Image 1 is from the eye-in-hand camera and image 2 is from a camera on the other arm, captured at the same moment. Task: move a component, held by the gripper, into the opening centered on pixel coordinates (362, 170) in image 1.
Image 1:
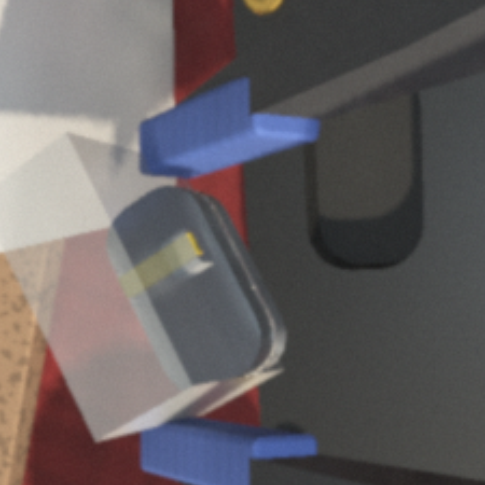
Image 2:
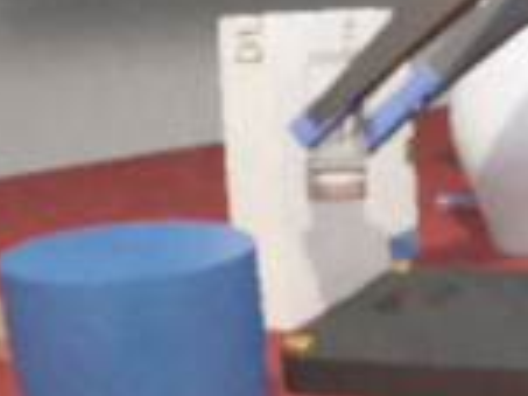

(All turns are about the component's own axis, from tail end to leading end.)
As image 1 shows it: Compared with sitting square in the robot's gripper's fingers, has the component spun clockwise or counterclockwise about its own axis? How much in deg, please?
Counterclockwise, 28°
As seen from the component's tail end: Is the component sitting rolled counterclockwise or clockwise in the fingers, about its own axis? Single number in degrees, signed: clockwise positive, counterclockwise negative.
-28
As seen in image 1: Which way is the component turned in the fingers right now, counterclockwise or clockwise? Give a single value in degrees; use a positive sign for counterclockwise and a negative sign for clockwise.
+28
